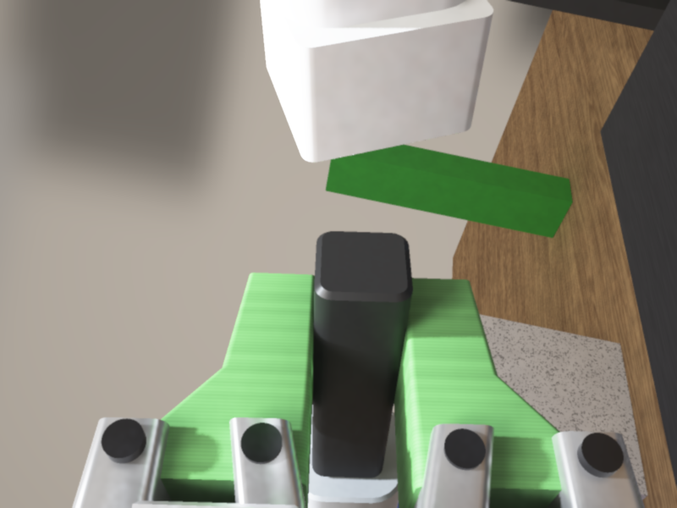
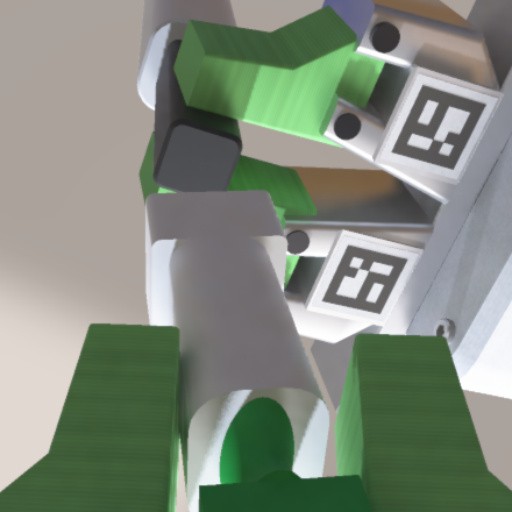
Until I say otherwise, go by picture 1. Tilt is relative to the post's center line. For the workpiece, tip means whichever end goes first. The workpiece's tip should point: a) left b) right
a

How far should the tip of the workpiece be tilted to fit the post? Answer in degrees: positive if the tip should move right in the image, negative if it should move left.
-2°

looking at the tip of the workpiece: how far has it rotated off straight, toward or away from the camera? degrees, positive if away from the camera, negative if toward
+6°

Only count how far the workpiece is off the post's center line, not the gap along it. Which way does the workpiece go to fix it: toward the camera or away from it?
Away from the camera, 1.1 mm.

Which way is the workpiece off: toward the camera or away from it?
Toward the camera, 1.1 mm.

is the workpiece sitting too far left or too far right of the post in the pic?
too far left

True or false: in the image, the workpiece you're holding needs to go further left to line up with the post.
False

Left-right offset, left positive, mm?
1.4 mm

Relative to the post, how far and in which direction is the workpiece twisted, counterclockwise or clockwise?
It's twisted 17° counterclockwise.

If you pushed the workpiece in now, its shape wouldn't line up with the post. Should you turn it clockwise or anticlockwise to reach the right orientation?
Turn it clockwise.
